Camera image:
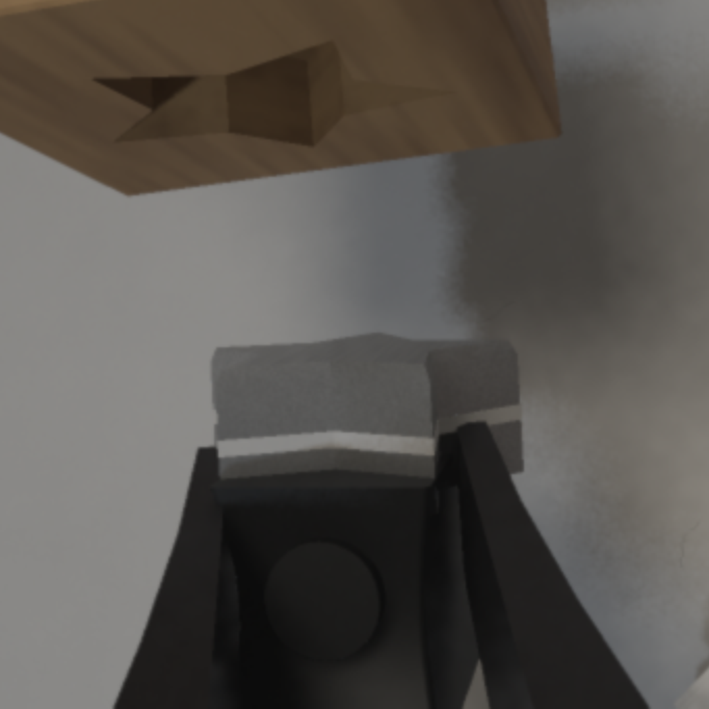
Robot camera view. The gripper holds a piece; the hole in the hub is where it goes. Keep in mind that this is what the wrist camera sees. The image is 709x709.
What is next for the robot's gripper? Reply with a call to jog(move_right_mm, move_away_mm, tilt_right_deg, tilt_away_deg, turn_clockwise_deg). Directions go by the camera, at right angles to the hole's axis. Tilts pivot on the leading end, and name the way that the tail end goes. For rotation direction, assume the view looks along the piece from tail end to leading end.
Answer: jog(-6.4, -7.4, 1, -13, -2)
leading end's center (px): [349, 349]
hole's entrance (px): [261, 103]
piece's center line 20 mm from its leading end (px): [361, 568]
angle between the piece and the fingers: 69.0°
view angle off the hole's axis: 73.8°
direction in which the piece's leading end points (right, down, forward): [-0.05, -1.00, 0.03]
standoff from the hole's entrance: 22 mm
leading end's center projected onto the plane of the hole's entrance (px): [331, 120]
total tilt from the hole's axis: 13.0°
